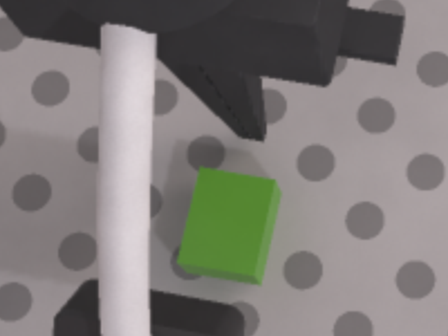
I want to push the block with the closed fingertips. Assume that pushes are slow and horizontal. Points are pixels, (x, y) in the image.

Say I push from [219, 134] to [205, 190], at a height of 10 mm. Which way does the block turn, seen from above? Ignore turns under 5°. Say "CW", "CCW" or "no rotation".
CCW
